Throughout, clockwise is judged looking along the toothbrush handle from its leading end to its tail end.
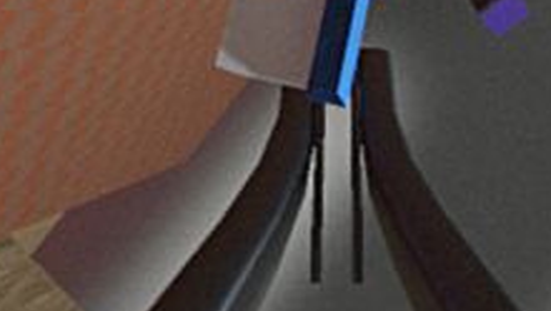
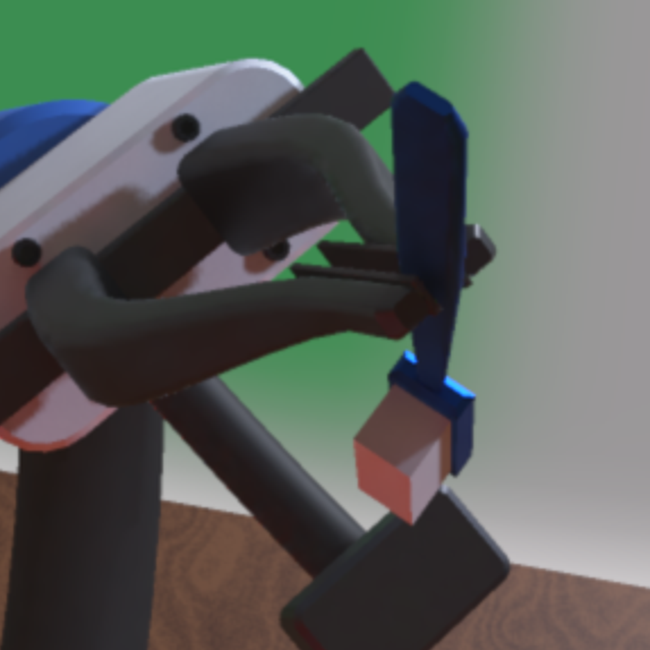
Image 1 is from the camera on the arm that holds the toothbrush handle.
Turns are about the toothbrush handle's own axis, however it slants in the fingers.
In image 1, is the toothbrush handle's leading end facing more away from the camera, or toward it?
Away
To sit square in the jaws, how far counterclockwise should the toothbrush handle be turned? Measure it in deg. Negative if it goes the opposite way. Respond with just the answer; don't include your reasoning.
-11.9
